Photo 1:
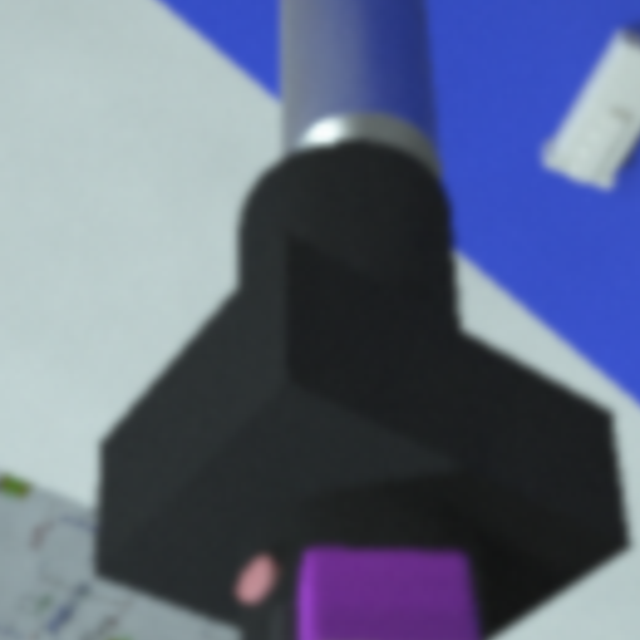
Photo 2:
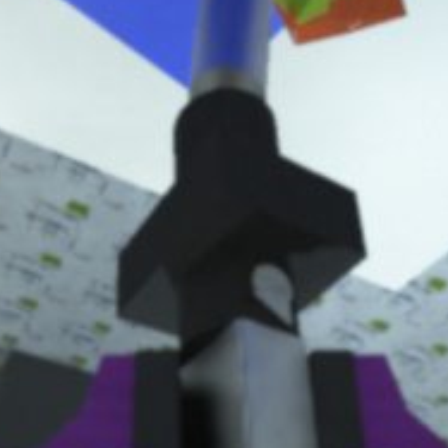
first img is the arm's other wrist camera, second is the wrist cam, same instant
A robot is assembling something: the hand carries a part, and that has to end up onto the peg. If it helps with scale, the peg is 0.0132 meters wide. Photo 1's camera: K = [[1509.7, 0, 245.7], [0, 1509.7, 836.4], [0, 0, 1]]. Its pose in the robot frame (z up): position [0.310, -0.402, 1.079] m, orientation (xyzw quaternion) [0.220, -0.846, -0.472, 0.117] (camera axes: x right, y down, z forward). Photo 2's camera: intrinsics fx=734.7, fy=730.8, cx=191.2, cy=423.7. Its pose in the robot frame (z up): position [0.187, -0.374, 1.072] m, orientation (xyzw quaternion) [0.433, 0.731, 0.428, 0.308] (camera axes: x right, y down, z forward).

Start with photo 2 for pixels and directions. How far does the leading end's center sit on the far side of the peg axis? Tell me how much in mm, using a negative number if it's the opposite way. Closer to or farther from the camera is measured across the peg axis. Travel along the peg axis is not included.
2
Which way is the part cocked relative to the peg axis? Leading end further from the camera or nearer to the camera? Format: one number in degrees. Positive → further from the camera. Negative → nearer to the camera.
1
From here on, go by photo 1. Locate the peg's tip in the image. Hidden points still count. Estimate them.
(363, 203)
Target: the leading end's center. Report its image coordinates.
(344, 226)
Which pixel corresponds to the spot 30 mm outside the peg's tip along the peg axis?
(376, 469)
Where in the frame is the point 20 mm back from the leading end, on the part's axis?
(352, 422)
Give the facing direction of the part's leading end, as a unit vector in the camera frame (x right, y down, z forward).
[0.00, -0.90, 0.43]
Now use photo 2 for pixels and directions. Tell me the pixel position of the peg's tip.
(226, 110)
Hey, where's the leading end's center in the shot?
(224, 131)
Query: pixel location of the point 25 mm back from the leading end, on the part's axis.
(232, 248)
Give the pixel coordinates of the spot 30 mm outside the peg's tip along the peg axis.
(214, 252)
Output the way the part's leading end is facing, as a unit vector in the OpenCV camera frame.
[-0.03, -0.89, 0.46]
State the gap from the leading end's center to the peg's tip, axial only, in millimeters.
3
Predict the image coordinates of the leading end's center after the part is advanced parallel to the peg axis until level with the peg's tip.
(225, 117)
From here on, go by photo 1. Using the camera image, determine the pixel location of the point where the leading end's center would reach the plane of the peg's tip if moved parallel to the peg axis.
(343, 201)
